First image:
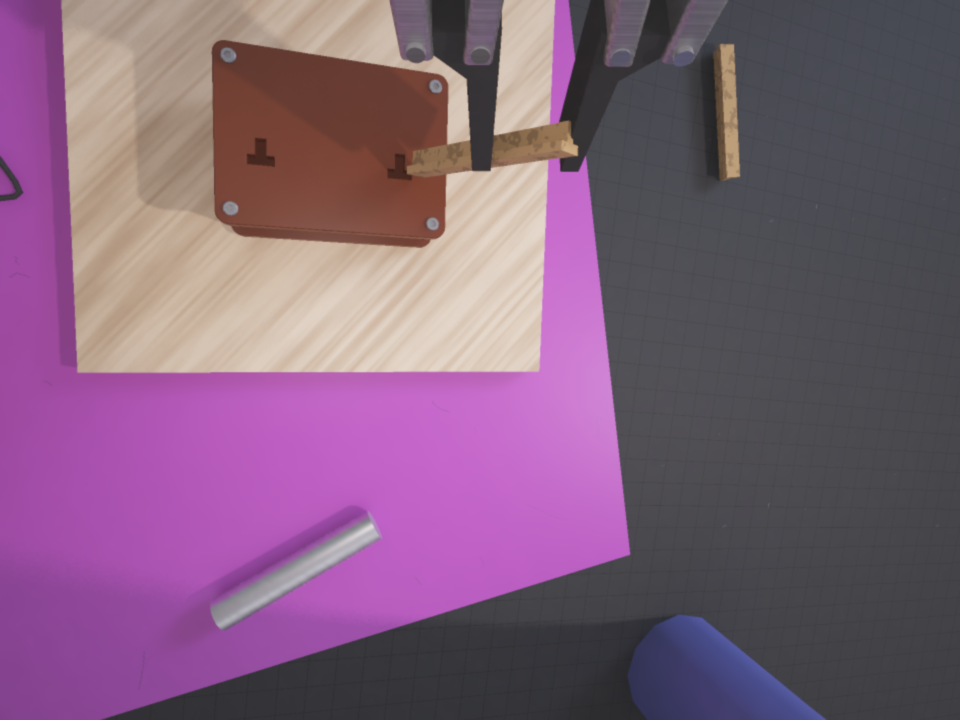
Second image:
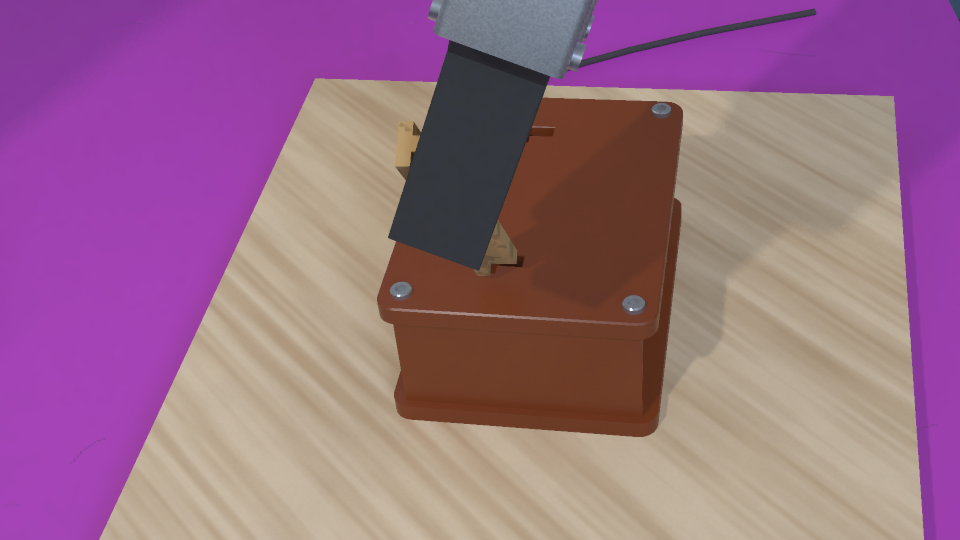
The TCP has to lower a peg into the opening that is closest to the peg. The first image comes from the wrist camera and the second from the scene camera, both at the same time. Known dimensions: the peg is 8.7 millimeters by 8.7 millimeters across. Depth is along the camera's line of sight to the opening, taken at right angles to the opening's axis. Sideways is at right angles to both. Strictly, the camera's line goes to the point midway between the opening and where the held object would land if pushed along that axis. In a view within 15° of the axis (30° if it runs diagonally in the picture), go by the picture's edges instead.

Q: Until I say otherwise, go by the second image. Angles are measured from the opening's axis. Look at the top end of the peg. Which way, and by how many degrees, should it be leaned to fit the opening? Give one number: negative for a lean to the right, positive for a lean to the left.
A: -9.8°
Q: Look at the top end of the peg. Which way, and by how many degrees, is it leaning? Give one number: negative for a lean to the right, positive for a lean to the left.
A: +9.8°
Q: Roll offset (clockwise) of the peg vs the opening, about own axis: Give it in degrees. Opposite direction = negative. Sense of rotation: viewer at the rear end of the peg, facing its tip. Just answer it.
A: -1.8
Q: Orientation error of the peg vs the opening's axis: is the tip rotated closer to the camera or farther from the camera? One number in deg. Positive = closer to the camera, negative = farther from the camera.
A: -30.9
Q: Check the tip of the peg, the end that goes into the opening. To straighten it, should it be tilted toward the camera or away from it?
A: Toward the camera
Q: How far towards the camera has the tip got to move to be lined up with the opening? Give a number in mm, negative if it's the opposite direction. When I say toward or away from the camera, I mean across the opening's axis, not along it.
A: -5.3
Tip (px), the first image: (415, 163)
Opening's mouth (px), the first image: (399, 166)
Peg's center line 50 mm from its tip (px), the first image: (518, 146)
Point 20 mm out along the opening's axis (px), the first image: (406, 152)
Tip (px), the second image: (498, 257)
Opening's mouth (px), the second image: (503, 259)
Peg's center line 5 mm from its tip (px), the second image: (493, 250)
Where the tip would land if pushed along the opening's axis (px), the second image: (499, 275)
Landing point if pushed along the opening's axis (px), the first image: (413, 167)
